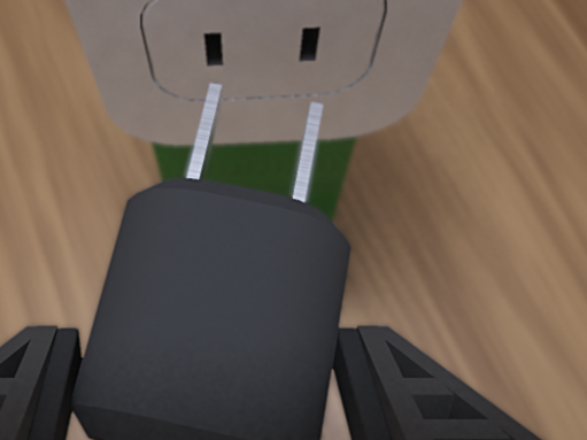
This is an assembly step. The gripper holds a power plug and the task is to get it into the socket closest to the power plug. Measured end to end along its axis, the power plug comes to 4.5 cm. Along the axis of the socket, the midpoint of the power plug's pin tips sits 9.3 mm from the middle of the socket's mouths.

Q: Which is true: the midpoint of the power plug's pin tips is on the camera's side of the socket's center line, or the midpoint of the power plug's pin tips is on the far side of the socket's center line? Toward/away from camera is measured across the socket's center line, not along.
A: Camera's side
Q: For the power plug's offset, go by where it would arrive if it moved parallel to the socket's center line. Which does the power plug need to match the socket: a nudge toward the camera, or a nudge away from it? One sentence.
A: It needs a nudge away from the camera.
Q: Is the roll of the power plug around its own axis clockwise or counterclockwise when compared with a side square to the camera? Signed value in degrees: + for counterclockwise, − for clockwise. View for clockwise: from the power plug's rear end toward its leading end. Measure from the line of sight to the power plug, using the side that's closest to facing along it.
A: 1
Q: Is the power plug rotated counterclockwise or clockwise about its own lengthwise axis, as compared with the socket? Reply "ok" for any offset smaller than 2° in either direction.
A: Clockwise
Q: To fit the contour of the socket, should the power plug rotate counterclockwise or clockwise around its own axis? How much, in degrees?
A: 4° counterclockwise
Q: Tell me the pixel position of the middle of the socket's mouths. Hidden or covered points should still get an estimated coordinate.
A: (261, 47)
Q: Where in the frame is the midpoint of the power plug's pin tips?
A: (264, 104)
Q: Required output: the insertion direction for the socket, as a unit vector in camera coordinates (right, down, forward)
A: [-0.01, -0.94, 0.34]
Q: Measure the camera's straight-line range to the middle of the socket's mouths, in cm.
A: 9.6 cm
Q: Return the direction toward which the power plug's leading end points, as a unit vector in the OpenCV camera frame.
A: [0.22, -0.92, 0.32]
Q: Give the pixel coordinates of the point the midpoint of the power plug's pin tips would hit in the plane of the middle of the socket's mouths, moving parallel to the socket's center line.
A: (261, 43)
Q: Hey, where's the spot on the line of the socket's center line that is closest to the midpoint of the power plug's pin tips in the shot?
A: (264, 107)
